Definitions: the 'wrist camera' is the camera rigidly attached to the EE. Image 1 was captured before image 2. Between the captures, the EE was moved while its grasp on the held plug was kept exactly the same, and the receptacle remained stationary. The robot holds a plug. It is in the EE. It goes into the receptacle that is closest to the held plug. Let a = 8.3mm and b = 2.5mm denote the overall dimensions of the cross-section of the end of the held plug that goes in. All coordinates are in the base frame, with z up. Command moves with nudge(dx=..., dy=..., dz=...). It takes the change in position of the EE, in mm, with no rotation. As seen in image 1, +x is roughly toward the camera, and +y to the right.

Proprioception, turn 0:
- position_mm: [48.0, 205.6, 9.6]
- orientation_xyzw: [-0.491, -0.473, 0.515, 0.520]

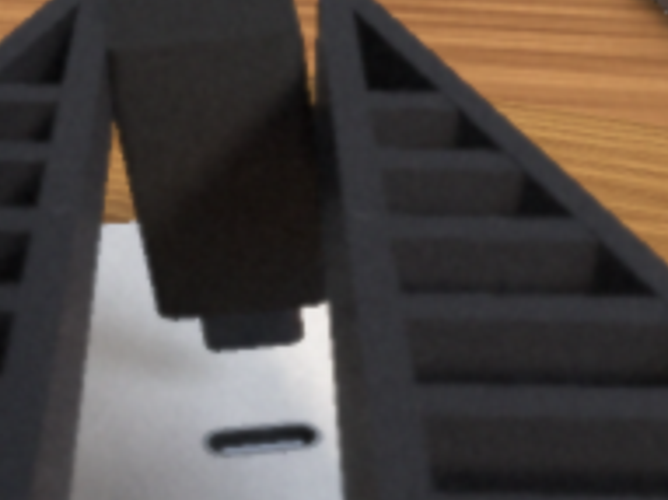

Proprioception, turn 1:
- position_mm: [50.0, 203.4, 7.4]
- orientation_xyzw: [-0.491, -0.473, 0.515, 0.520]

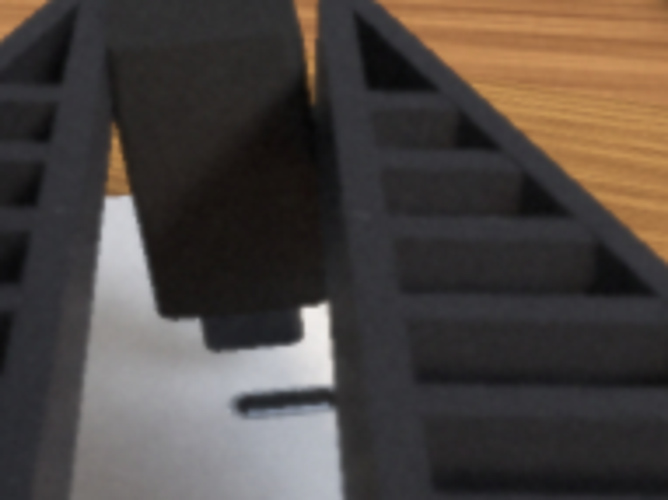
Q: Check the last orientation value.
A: [-0.491, -0.473, 0.515, 0.520]
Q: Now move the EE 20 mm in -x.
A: nudge(dx=-20.0, dy=0.0, dz=0.0)
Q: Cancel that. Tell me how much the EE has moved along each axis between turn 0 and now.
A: [2.0, -2.2, -2.2]
